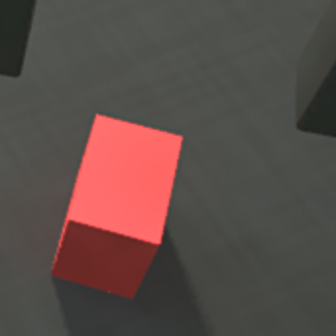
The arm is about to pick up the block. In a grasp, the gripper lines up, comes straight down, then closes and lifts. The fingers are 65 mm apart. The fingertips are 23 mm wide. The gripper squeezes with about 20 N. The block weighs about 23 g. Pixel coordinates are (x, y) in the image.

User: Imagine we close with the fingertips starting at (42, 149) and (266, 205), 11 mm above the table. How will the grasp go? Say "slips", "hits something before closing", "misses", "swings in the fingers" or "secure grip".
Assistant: secure grip
